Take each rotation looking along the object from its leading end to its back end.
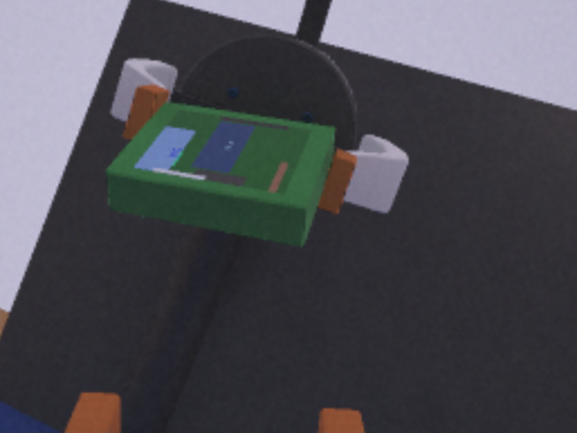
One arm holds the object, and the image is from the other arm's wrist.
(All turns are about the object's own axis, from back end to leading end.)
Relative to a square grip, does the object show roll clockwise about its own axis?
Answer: no
